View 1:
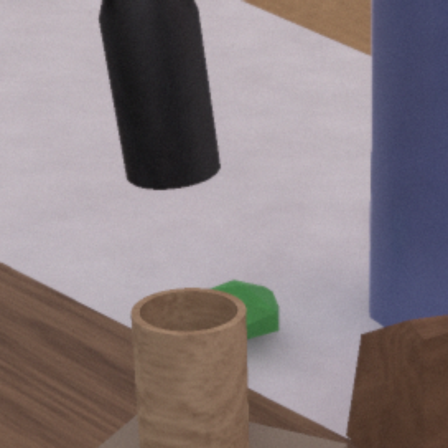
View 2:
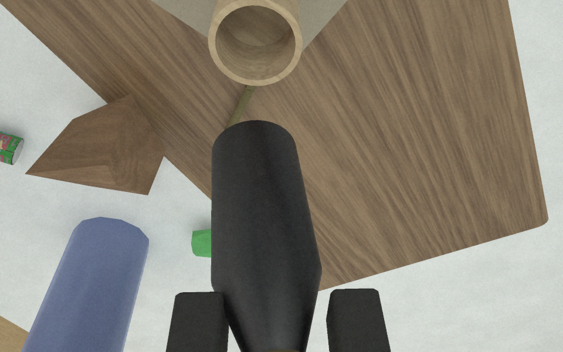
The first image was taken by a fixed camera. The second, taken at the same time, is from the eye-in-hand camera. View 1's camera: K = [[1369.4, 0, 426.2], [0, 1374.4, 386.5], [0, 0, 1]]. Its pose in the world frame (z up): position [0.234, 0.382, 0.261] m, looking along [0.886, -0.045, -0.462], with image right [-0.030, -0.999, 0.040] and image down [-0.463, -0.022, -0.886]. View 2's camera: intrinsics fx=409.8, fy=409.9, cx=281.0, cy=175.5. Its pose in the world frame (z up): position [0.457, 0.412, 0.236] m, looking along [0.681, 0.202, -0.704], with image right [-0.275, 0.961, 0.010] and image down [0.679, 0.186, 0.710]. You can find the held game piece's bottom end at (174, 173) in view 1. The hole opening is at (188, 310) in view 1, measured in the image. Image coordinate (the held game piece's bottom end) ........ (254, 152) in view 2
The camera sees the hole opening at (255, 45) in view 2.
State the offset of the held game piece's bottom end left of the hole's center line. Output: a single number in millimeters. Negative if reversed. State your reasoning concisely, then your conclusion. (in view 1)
Leading end at (174, 173), hole at (188, 310)
Gap along the axis ≈ 26.5 mm
Pushed straight in, it lands at (179, 285)
Its miss has a component of 8.6 px left
Scale that way ≈ 4.54 px/mm
Offset = 8.6 / 4.54 = 1.9 mm
Answer: 1.9

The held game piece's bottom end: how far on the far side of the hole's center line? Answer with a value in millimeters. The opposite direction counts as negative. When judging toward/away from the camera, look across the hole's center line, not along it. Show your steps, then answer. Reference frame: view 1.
View 1: leading end at (174, 173), hole at (188, 310)
View 2: leading end at (254, 152), hole at (255, 45)
Let g be the gap along the axis, d the offset away from view 1's camera, and s the offset to the right in view 1
s ≈ -1.9 mm
In view 1 it looks 29.9 mm out along the axis: 0.91 g + 0.41 d = 29.9
In view 2 it looks 24.8 mm out along the axis: 0.47 g + 0.88 d - 0.02 s = 24.8
Solving: g = 26.6 mm, d = 13.9 mm
Answer: 13.9

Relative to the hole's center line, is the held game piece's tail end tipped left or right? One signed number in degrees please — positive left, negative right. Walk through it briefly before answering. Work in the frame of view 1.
Leading end at (174, 173)
30 mm back along its center line: (152, 36)
If it were straight, that would be at (167, 35)
The difference has a component of 15.3 px left
At about 4.88 px/mm, that's 15.3 / 4.88 = 3.1 mm
Its tail end leans asin(3.1 / 30) = 6° that way, so its leading end points right
Answer: 6
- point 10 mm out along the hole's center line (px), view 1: (187, 268)
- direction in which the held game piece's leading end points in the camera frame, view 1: [0.06, 0.87, 0.49]
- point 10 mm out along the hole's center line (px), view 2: (254, 65)
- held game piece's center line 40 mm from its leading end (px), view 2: (270, 304)
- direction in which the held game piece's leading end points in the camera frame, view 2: [-0.12, -0.71, 0.70]
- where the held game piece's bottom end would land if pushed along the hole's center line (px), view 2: (257, 91)

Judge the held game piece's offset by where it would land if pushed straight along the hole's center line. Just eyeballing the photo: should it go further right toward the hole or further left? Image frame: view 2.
It should go further left.

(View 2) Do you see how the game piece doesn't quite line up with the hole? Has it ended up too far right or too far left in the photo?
It's ended up too far right.
